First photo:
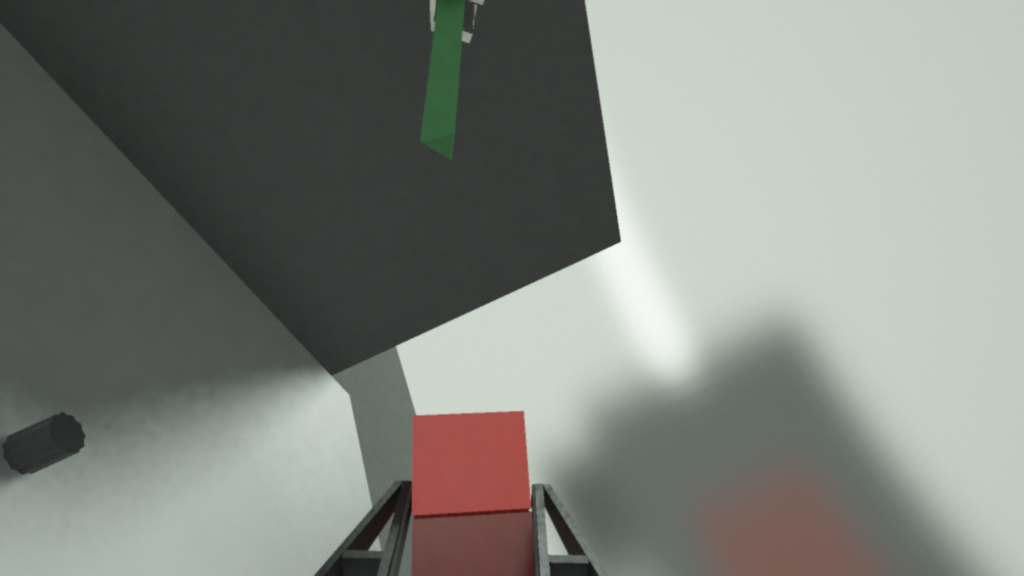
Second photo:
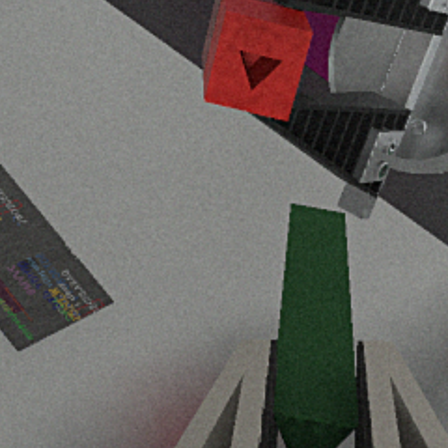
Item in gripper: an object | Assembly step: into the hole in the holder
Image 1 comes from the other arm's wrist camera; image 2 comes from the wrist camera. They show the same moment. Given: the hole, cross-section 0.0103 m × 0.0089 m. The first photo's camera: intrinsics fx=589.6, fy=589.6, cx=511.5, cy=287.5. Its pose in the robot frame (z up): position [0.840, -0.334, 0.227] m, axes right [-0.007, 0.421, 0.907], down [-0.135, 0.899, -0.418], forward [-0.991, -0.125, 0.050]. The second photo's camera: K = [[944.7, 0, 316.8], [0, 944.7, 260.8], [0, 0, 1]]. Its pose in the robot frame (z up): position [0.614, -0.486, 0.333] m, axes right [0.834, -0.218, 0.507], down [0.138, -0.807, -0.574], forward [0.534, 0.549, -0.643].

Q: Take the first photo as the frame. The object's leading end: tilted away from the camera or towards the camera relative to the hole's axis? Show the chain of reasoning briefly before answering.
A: Leading end at (442, 145)
50 mm back along its center line: (453, 28)
If it were straight, that would be at (439, 4)
The difference has a component of 22.3 px away from the camera
At about 2.89 px/mm, that's 22.3 / 2.89 = 7.7 mm
Its rear end leans asin(7.7 / 50) = 9° that way, so its leading end points towards the camera
=> towards

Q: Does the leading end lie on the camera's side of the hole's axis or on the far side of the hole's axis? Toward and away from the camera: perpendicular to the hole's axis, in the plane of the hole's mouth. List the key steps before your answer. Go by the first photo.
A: The first photo: leading end at (442, 145), hole at (467, 424)
The second photo: leading end at (314, 222), hole at (257, 67)
Let g be the gap along the axis, d the offset away from the first photo's camera, and s the offset to the right in the first photo
s ≈ -4.1 mm
In the first photo it looks 67.9 mm out along the axis: 0.98 g - 0.21 d = 67.9
In the second photo it looks 4.1 mm across the axis (right is positive): -0.89 d + 0.46 s = 4.1
Solving: g = 67.8 mm, d = -6.7 mm
=> camera's side

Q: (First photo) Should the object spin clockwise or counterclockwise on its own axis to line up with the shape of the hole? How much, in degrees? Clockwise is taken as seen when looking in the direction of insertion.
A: clockwise, 5°

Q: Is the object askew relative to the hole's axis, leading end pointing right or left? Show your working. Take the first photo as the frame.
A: Leading end at (442, 145)
50 mm back along its center line: (453, 28)
If it were straight, that would be at (439, 4)
The difference has a component of 13.1 px right
At about 3.46 px/mm, that's 13.1 / 3.46 = 3.8 mm
Its rear end leans asin(3.8 / 50) = 4° that way, so its leading end points left
=> left
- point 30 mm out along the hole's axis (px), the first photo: (463, 294)
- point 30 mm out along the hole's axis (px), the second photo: (267, 113)
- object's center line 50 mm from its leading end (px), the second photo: (311, 363)
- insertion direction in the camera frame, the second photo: [-0.12, -0.48, 0.87]
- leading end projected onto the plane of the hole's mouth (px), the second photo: (280, 91)
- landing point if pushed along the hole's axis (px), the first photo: (447, 417)
